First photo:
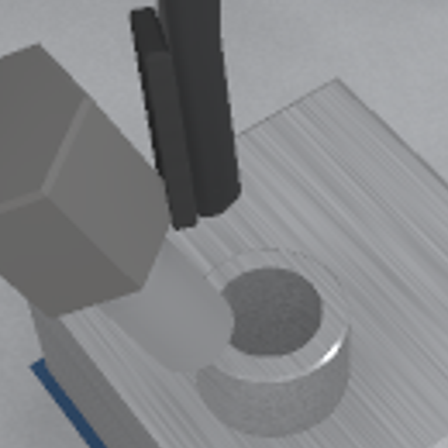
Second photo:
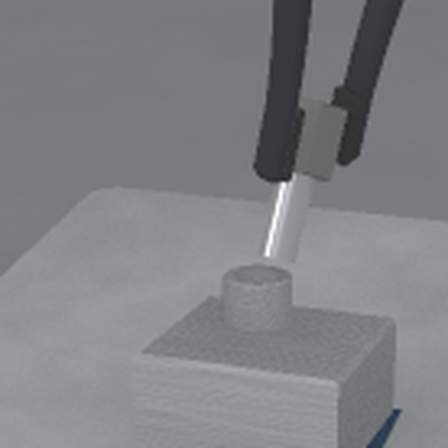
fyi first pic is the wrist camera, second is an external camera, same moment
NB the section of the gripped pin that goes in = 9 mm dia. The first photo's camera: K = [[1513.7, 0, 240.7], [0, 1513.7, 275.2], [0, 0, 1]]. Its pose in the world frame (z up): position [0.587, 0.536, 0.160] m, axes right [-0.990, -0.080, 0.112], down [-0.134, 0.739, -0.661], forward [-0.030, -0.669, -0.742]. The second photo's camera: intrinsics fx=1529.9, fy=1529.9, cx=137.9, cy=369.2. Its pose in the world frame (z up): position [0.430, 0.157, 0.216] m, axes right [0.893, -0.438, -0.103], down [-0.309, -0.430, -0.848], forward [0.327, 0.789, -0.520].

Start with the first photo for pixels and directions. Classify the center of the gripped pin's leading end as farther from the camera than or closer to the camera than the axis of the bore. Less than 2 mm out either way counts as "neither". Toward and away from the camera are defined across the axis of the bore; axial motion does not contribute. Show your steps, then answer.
The first photo: tip at (191,330), bore at (268,311)
The second photo: tip at (276,259), bore at (257,274)
Let g be the gap along the axis, d the offset away from the first photo's camera, and s the offset to the right in the first photo
s ≈ -7.8 mm
In the first photo it looks -1.4 mm out along the axis: 0.56 g + 0.83 d + 0.04 s = -1.4
In the second photo it looks 3.8 mm out along the axis: 0.95 g - 0.23 d - 0.19 s = 3.8
Solving: g = 1.8 mm, d = -2.5 mm
Answer: closer

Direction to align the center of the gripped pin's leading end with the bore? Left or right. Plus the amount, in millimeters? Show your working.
Tip at (191,330), bore at (268,311)
Gap along the axis ≈ 1.8 mm
Pushed straight in, it lands at (192,340)
Its miss has a component of 78.5 px left
Scale that way ≈ 10.07 px/mm
Offset = 78.5 / 10.07 = 7.8 mm
Answer: 7.8 mm right

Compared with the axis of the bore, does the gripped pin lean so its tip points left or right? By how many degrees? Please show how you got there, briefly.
Tip at (191,330)
30 mm back along its center line: (39,179)
If it were straight, that would be at (163,130)
The difference has a component of 128.5 px left
At about 12.24 px/mm, that's 128.5 / 12.24 = 10.5 mm
Its tail end leans asin(10.5 / 30) = 20° that way, so its tip points right
Answer: 20 degrees right

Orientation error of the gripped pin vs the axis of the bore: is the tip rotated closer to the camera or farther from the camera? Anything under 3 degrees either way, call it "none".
farther
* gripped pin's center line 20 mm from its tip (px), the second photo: (295,176)
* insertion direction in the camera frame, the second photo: [0.02, 0.93, 0.36]
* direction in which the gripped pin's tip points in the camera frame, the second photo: [-0.22, 0.97, 0.09]
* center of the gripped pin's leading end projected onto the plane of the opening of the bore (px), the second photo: (276,266)

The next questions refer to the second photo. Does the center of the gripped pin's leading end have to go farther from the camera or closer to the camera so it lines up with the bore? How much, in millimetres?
6.9 mm closer

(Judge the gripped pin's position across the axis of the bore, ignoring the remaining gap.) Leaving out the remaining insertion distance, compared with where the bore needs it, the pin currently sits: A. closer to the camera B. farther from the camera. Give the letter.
B
